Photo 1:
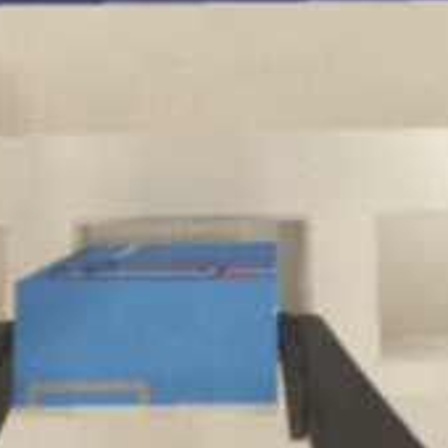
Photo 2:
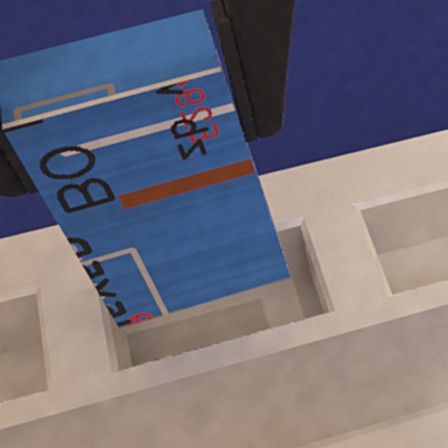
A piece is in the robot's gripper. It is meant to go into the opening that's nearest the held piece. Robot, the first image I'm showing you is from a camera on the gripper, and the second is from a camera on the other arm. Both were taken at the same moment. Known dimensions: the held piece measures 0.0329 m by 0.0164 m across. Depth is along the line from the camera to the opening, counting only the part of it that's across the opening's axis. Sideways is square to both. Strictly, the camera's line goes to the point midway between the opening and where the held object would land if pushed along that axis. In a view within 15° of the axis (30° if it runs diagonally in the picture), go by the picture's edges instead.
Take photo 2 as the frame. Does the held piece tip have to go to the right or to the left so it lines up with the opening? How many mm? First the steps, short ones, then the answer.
Leading end at (198, 271), opening at (213, 290)
Gap along the axis ≈ 5.5 mm
Pushed straight in, it lands at (205, 289)
Its miss has a component of 7.2 px to the left
Scale that way ≈ 5.22 px/mm
Offset = 7.2 / 5.22 = 1.4 mm
Final answer: 1.4 mm right
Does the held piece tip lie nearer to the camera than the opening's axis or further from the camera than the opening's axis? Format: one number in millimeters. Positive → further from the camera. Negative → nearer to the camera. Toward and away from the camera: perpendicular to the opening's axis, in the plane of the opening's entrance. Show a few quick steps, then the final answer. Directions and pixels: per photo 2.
Leading end at (198, 271), opening at (213, 290)
Gap along the axis ≈ 5.5 mm
Pushed straight in, it lands at (205, 289)
Its miss has a component of 3.6 px further from the camera
Scale that way ≈ 3.85 px/mm
Offset = 3.6 / 3.85 = 0.9 mm
Final answer: 0.9
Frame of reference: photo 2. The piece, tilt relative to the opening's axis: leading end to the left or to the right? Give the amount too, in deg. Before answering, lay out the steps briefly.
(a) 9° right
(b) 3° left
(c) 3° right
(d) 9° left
Leading end at (198, 271)
50 mm back along its center line: (107, 67)
If it were straight, that would be at (124, 65)
The difference has a component of 16.8 px to the left
At about 6.71 px/mm, that's 16.8 / 6.71 = 2.5 mm
Its tail end leans asin(2.5 / 50) = 3° that way, so its leading end points to the right
Final answer: c
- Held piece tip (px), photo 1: (183, 291)
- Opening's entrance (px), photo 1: (192, 290)
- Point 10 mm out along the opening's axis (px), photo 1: (190, 299)
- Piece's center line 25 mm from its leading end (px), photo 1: (167, 314)
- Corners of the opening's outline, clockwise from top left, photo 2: (100, 272), (299, 221), (328, 308), (116, 366)
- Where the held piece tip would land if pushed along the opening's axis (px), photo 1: (184, 286)
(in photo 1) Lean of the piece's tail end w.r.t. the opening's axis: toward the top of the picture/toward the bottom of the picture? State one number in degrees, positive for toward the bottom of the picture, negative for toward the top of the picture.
-1
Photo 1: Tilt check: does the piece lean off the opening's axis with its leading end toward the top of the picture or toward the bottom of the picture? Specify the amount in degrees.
1° down
